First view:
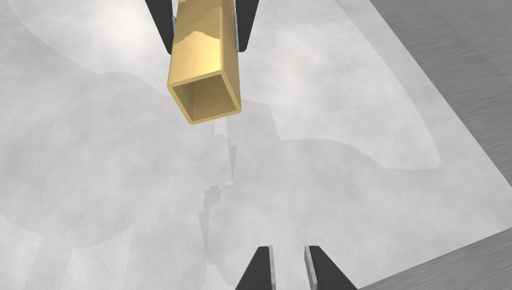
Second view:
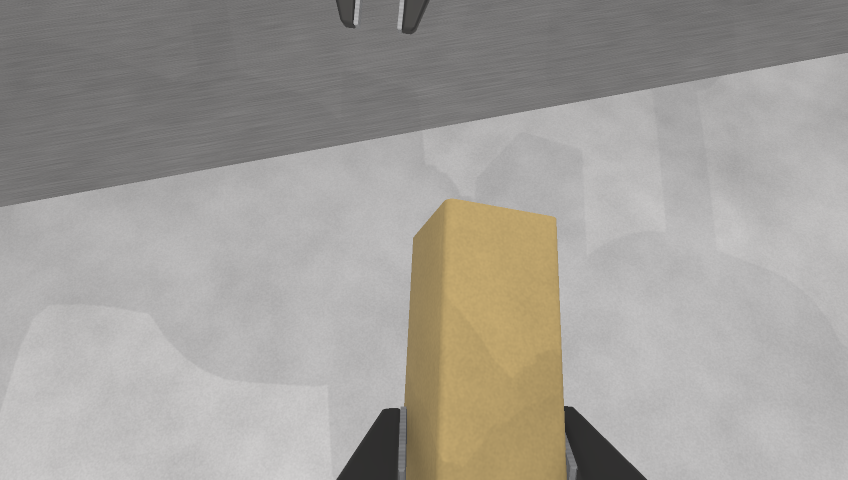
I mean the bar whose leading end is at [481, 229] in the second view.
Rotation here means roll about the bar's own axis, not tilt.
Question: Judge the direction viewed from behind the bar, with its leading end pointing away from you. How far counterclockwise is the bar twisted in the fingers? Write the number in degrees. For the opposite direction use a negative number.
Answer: -17

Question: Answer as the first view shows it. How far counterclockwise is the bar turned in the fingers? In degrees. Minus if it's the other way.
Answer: 17

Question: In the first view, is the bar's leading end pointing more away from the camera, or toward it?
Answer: toward

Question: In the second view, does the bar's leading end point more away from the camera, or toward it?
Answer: away
